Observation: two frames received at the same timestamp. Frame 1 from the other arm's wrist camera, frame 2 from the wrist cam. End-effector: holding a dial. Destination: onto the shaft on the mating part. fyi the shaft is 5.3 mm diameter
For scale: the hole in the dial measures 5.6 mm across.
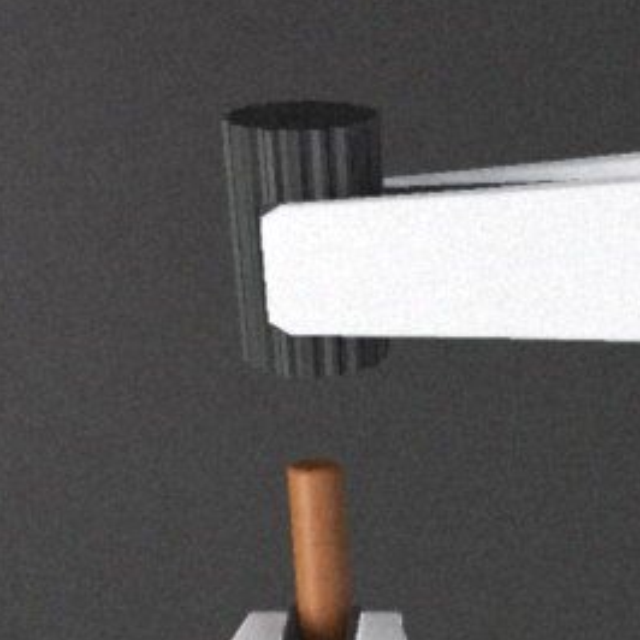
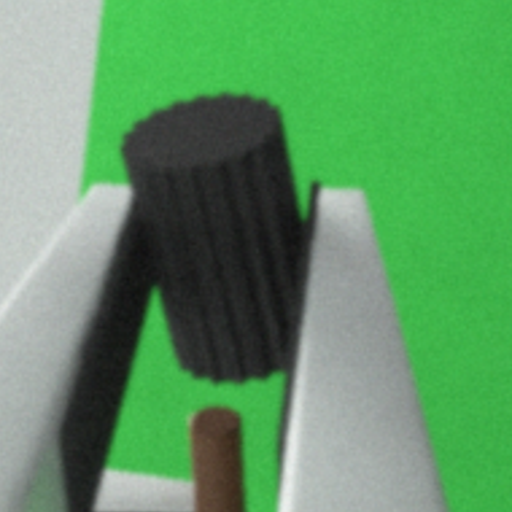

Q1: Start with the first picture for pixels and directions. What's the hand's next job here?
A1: Tilt the dial's tail end 9.1 degrees away from the viewer, pivoting on its leading end. Shift the dial 0.1 cm to the left and 0.4 cm toward the viewer. Then push it straight on.
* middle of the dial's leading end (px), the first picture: (316,352)
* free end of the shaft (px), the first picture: (314,464)
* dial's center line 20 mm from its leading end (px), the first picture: (302,142)
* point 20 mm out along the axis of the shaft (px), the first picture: (299,256)
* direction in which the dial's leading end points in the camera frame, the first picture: [0.00, 0.86, 0.50]
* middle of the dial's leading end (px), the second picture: (250,339)
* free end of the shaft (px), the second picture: (215,419)
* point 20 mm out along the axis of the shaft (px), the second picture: (205,244)
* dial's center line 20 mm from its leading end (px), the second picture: (206,153)
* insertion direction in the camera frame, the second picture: [-0.01, 0.86, 0.51]
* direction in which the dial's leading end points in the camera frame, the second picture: [0.14, 0.86, 0.50]
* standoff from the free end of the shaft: 1.0 cm
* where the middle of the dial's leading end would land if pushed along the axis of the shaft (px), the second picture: (253,426)
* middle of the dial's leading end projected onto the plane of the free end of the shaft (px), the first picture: (323,454)

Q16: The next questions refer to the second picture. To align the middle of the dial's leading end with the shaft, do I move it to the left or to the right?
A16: left

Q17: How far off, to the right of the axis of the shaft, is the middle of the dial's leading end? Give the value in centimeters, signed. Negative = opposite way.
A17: 0.4
